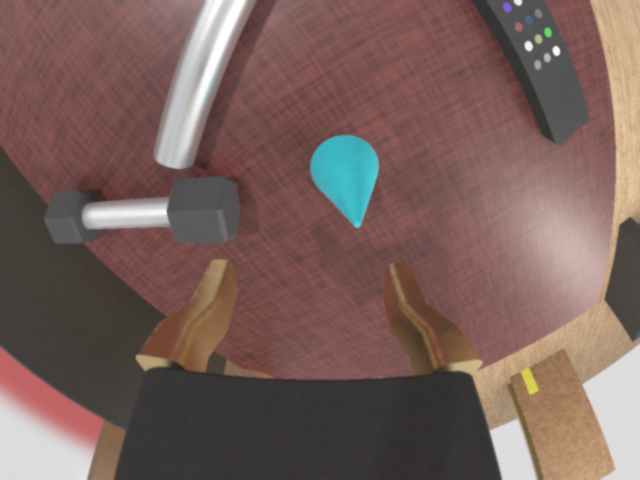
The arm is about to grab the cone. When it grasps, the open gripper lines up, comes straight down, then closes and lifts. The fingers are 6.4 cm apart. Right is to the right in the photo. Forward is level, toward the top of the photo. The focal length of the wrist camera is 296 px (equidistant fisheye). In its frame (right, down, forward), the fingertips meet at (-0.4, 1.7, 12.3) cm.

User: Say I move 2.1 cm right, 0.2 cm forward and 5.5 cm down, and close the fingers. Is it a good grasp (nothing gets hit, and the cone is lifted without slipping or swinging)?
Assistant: Yes

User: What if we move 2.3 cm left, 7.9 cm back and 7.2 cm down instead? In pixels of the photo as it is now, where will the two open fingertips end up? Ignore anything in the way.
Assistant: (244, 287) and (325, 289)

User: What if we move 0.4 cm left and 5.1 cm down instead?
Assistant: (247, 215) and (361, 217)

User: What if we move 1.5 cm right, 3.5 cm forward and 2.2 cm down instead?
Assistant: (268, 178) and (418, 183)

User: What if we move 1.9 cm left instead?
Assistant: (195, 276) and (341, 281)

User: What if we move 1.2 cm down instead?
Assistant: (240, 259) and (380, 261)

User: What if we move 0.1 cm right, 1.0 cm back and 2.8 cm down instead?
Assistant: (251, 254) and (374, 257)

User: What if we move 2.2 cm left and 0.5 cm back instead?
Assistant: (191, 283) and (333, 288)

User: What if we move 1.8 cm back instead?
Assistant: (242, 304) and (379, 307)
